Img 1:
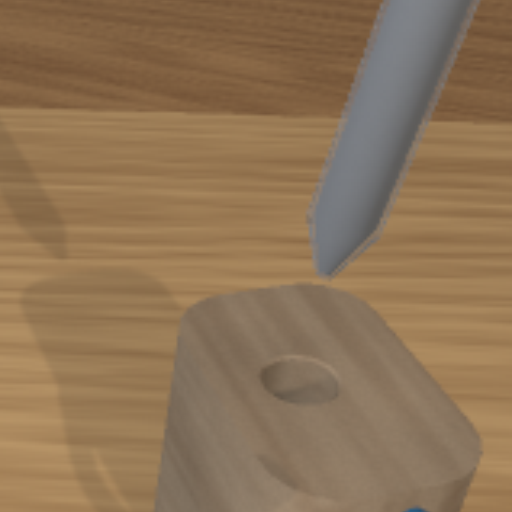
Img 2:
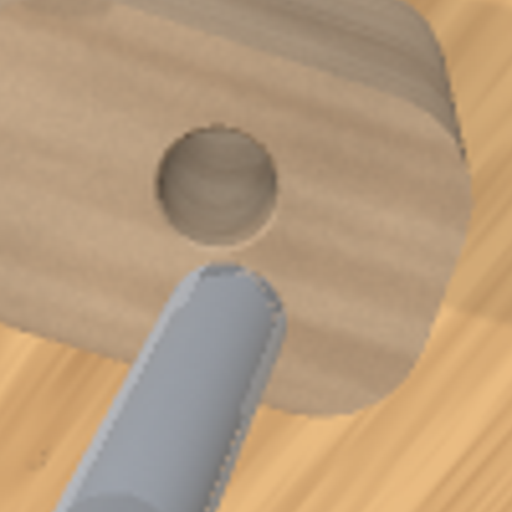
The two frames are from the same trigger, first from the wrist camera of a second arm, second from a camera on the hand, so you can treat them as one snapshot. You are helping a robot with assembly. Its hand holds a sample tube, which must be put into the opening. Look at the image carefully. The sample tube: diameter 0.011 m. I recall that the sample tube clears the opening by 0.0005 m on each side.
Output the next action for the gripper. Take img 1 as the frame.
Swing the sample tube's rear end 7° left and 5° away from the camera, pivoting on its tip. Shift the sample tube 4.6 mm toward the camera. Then slide it straight in.
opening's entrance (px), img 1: [300, 379]
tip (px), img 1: [324, 274]
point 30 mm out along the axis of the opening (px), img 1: [338, 217]
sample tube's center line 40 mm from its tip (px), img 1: [416, 36]
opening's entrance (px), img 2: [218, 190]
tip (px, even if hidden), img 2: [244, 283]
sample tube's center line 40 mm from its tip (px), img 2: [161, 461]
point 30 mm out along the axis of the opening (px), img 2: [205, 294]
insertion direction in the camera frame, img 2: [0.00, -0.52, 0.85]
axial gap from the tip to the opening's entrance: 17.3 mm
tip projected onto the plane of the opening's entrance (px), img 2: [248, 224]
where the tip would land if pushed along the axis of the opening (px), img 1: [303, 362]

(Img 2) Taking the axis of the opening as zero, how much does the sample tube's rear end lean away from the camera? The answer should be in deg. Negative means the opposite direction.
1

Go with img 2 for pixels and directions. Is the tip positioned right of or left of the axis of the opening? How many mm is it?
right, 3.4 mm

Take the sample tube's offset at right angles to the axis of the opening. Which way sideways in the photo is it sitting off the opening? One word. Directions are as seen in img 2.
right
